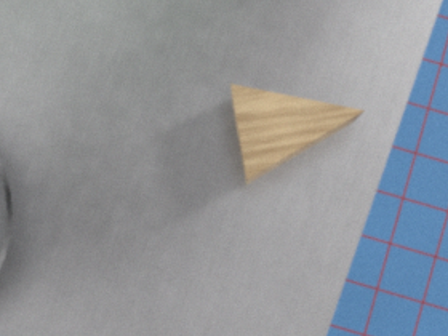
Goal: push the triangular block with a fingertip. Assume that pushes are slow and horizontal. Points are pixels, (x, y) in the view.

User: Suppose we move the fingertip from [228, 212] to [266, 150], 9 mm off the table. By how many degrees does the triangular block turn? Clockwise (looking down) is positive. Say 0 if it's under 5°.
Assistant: 0
